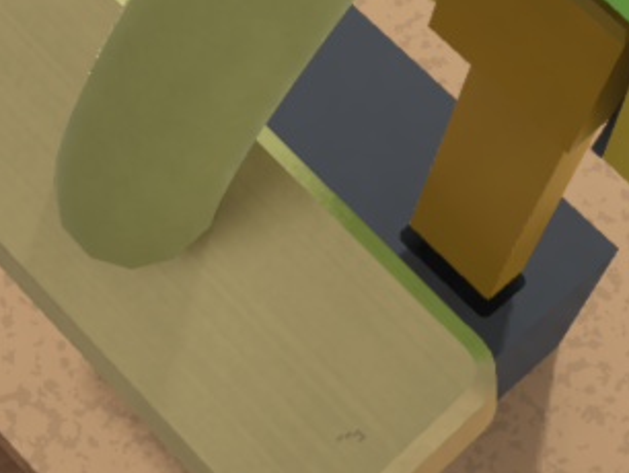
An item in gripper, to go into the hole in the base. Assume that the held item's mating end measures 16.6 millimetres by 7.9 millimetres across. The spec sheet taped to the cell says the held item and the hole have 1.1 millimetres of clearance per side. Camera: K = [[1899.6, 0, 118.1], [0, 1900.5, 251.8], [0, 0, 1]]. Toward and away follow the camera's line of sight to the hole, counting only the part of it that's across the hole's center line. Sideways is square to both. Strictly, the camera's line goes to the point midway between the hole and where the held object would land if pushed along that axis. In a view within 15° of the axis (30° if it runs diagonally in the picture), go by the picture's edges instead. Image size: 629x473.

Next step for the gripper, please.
It's lined up and straight, so guide it straight in.
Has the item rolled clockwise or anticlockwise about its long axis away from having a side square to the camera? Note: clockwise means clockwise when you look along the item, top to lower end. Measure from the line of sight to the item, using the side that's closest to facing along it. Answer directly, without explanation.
Clockwise
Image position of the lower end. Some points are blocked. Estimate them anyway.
(465, 247)
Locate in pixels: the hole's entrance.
(462, 258)
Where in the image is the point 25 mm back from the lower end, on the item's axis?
(501, 168)
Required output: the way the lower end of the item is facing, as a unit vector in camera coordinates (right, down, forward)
[-0.04, 0.43, 0.90]
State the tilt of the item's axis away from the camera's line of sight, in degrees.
28.5 degrees
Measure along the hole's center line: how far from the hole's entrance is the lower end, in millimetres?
3.3 mm
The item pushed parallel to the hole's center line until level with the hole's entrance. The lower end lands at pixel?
(460, 257)
